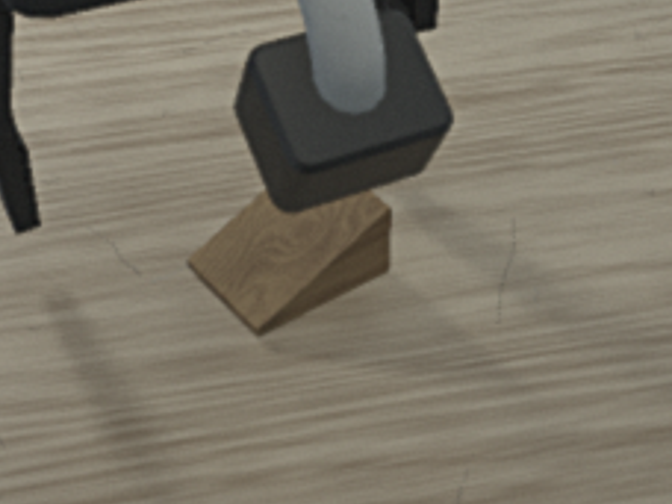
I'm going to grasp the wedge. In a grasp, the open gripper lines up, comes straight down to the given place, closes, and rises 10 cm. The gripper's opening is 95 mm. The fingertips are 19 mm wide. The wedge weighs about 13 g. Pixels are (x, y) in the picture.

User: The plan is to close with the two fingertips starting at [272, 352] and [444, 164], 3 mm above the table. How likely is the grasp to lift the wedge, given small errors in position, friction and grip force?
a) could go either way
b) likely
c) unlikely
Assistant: a
